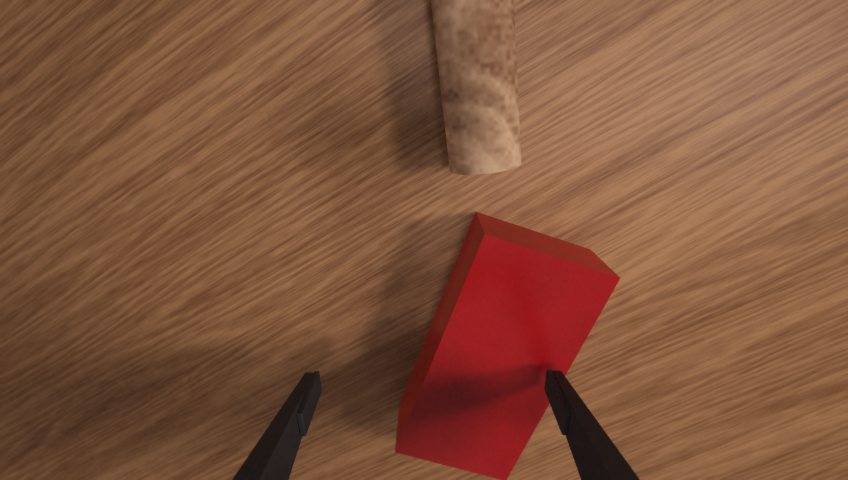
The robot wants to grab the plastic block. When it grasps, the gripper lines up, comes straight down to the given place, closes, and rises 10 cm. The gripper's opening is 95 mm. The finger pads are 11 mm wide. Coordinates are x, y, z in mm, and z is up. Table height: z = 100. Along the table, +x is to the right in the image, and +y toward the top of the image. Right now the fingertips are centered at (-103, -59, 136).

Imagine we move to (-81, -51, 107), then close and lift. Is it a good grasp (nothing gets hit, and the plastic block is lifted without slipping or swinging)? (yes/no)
yes

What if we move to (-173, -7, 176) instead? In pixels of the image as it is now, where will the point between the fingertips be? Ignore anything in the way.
(189, 325)

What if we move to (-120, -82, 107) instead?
(398, 379)

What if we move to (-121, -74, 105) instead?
(396, 364)
